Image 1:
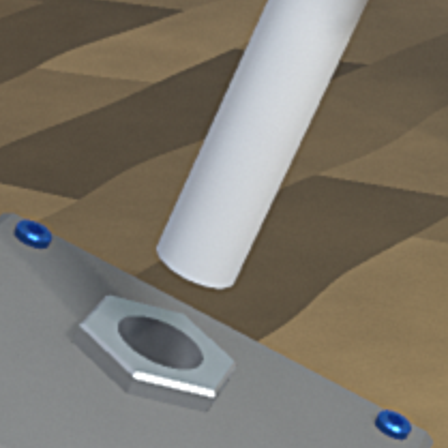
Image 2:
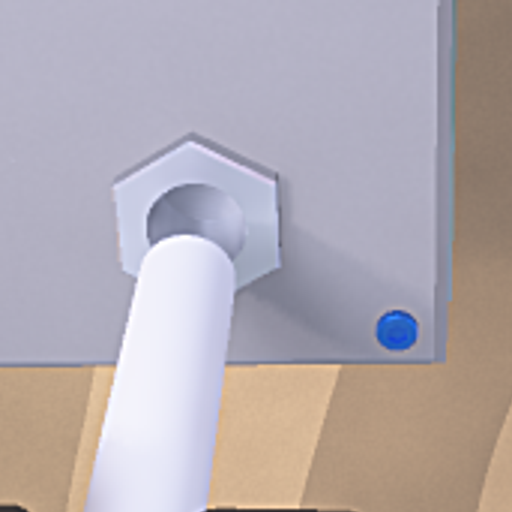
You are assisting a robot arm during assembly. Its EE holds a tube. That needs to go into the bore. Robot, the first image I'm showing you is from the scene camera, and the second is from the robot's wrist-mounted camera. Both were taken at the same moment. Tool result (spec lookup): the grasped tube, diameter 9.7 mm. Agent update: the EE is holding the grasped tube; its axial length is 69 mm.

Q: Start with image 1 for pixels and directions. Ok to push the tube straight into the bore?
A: Yes. It's lined up and straight, so push it straight in.
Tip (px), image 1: [195, 263]
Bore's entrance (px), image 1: [160, 342]
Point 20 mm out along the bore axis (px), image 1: [227, 198]
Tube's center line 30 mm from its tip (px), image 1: [302, 33]
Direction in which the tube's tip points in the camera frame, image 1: [-0.42, 0.77, 0.48]
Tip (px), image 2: [187, 278]
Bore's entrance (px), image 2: [196, 229]
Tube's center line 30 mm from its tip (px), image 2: [156, 450]
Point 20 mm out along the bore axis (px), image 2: [178, 324]
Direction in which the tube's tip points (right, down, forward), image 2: [0.14, -0.50, 0.85]
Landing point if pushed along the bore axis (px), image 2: [196, 228]
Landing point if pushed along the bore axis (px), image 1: [159, 342]
